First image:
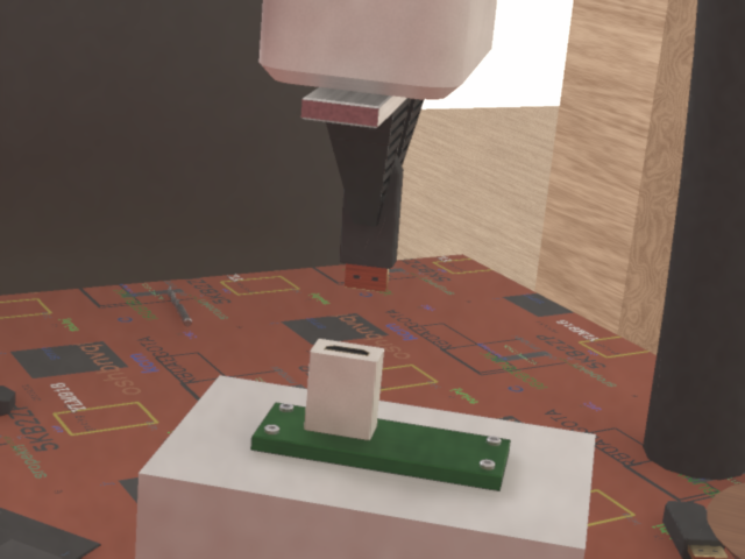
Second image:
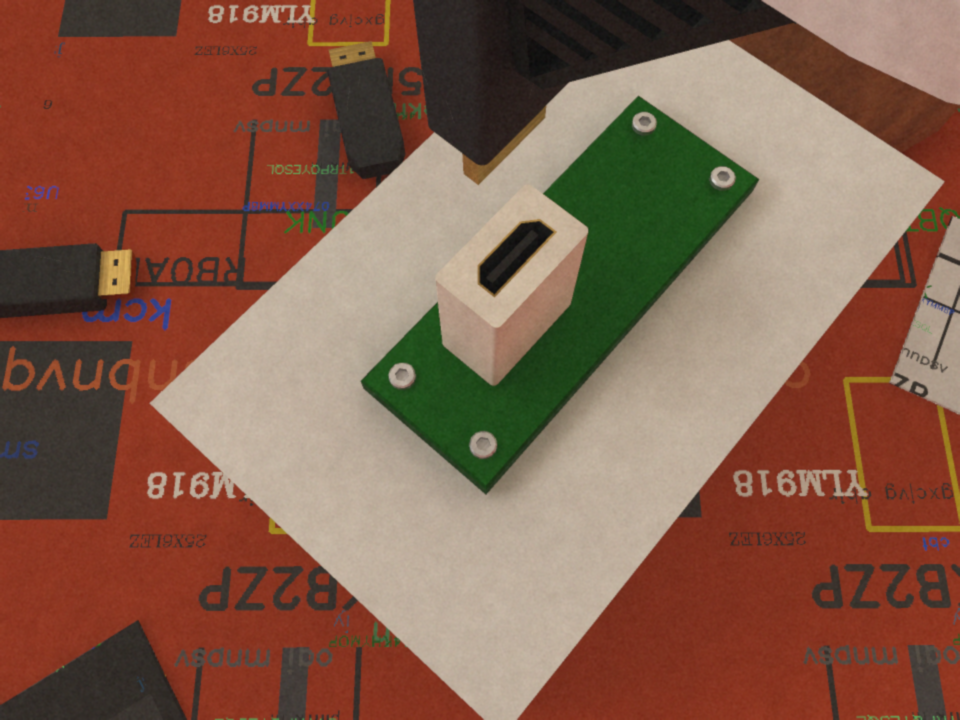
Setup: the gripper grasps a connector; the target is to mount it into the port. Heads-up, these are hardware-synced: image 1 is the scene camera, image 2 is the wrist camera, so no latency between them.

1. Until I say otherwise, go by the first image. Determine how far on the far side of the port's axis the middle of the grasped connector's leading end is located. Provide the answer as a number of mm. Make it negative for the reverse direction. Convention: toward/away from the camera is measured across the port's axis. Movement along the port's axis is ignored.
5.4
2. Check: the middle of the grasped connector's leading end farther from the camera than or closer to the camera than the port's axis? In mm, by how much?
Farther, 5.4 mm
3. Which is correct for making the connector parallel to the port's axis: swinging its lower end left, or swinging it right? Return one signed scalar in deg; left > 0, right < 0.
1
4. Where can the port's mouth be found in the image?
(347, 350)
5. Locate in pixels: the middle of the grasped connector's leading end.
(366, 288)
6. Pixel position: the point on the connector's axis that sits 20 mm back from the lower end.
(370, 230)
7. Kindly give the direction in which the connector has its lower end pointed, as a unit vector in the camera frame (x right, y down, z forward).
[-0.07, 0.95, 0.30]
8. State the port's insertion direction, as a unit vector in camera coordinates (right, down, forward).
[-0.09, 0.95, 0.30]
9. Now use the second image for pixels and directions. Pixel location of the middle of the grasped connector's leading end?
(499, 142)
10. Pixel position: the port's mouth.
(512, 253)
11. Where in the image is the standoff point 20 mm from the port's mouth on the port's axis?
(517, 185)
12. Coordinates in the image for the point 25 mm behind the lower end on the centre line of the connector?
(501, 14)
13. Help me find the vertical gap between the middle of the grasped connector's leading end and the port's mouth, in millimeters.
20.3 mm
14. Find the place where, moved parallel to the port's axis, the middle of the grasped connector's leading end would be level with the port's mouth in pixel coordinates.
(497, 216)
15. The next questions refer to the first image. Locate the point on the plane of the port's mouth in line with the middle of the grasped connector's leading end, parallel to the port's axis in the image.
(361, 345)
